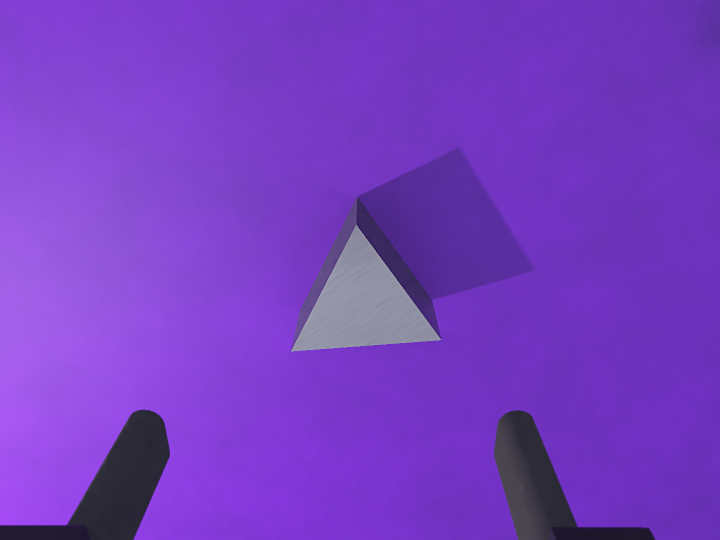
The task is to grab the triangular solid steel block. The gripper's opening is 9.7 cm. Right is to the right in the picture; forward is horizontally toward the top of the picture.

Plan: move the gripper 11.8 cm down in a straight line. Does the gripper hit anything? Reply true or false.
false
